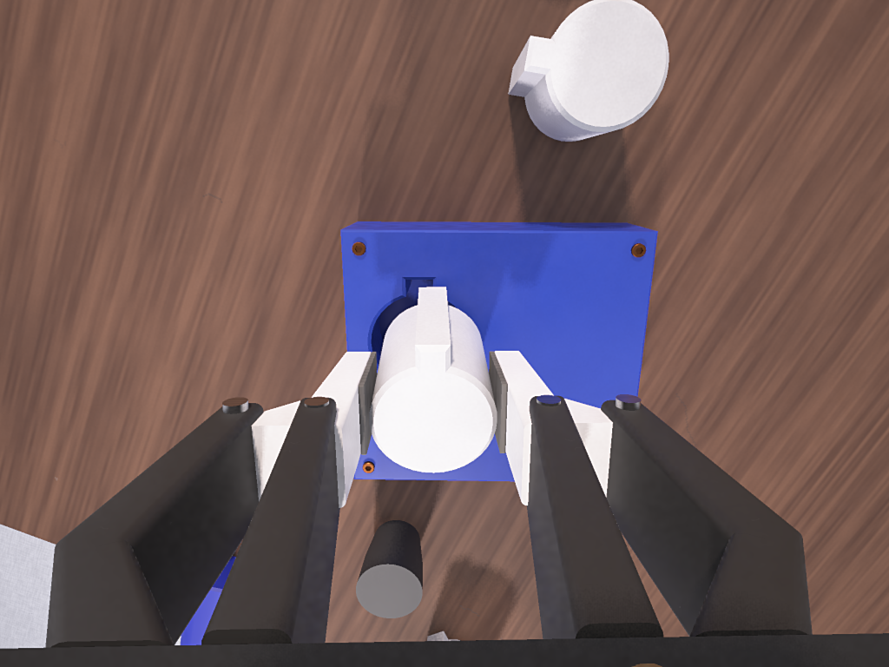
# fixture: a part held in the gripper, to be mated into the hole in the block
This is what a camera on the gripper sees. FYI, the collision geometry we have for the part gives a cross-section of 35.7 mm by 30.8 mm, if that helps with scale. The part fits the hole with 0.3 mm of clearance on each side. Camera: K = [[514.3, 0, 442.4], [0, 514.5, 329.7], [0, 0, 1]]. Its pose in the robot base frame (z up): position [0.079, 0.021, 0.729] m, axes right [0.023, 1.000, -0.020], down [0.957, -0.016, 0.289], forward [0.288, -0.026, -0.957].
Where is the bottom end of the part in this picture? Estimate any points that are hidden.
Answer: (432, 347)

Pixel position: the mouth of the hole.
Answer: (419, 343)

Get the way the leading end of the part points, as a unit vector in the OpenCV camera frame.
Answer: [-0.02, -0.40, 0.91]

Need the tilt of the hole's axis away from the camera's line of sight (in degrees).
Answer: 18.7 degrees

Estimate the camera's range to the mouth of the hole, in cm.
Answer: 16.4 cm

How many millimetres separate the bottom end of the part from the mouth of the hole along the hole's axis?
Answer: 3.1 mm

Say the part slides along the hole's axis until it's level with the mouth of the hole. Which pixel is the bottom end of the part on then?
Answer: (433, 344)

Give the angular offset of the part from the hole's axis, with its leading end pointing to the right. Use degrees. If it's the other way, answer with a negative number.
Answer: -3.4

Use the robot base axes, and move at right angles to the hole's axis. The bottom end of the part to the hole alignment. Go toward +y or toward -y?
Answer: -y

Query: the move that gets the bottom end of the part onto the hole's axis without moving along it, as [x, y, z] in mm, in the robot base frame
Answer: [-0.3, -4.3, 0.0]

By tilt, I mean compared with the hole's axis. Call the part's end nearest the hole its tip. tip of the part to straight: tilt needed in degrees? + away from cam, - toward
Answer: +6.6°

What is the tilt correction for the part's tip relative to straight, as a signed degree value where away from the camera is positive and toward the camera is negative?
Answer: +6.6°

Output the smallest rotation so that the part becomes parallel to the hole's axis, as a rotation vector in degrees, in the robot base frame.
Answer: [2, -7, 0]
